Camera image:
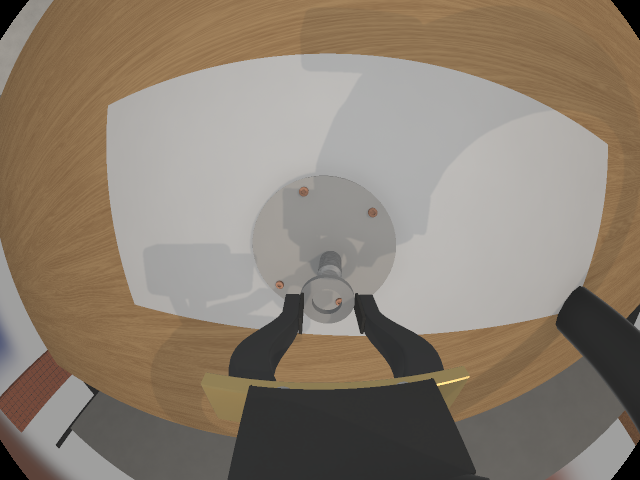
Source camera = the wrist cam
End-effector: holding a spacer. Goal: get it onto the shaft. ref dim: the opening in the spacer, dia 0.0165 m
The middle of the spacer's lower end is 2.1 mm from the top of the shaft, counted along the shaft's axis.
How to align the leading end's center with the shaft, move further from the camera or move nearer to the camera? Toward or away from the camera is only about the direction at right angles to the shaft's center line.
nearer
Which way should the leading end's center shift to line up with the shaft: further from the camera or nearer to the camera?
nearer
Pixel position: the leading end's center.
[327, 298]
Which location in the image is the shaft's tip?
[329, 277]
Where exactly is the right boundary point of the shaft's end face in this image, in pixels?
[338, 278]
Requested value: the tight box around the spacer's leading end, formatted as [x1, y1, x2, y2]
[300, 274, 354, 319]
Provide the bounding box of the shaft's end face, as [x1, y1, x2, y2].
[320, 269, 338, 285]
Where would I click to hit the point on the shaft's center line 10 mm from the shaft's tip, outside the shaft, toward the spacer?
[328, 286]
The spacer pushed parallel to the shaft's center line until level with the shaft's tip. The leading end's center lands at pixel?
[327, 296]
